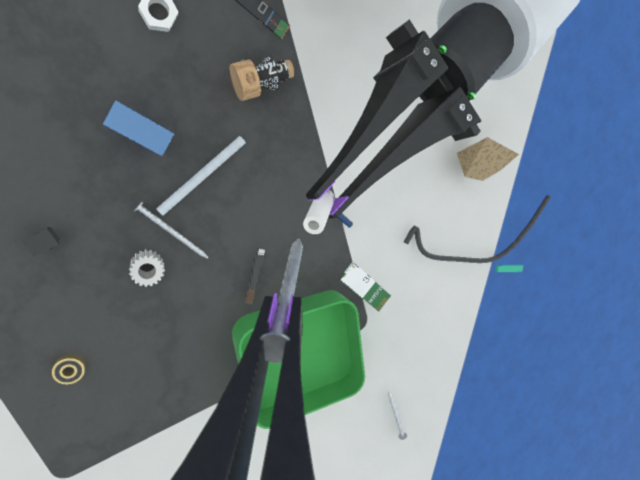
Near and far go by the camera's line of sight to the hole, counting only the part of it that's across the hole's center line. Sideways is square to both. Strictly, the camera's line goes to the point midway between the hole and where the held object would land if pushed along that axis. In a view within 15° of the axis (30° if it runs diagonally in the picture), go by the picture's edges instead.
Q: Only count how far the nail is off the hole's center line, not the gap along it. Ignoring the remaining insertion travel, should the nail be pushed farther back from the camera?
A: Yes.

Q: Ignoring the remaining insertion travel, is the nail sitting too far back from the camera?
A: No.

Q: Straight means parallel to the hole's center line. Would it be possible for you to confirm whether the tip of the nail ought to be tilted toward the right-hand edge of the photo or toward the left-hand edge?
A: It ought to be tilted toward the right-hand edge.

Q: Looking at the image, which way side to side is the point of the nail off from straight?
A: Left

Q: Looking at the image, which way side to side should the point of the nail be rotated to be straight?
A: Right

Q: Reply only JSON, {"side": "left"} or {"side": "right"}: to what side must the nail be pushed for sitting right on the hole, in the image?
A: {"side": "right"}

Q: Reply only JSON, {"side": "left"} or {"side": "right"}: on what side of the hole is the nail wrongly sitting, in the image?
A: {"side": "left"}

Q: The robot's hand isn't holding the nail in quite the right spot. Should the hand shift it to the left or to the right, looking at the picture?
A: It should shift it to the right.

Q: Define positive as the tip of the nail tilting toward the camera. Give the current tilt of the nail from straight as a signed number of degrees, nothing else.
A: -11

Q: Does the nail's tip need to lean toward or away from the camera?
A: It needs to lean toward the camera.
